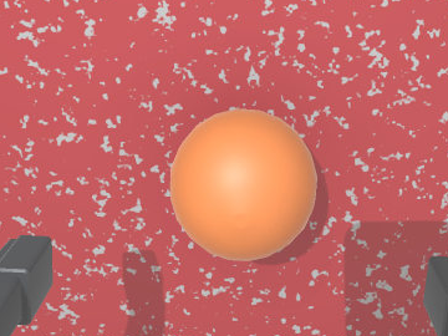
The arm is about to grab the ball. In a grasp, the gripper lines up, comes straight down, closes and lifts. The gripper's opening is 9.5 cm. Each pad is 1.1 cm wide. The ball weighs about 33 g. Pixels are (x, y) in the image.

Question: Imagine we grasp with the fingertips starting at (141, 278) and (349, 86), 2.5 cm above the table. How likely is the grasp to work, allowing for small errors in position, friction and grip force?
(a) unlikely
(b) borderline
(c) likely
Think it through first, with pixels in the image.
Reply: Way in: clear.
The fingers overlap it by 2.2 cm from their tips.
Width at the pads: 4.6 cm
Once gripped, the pads press on it about 10° from head-on.
Weight: about 33 g
Center of mass: (243, 182), 0.1 cm horizontally from the middle of where it's gripped
The pads can hold that.
Answer: c
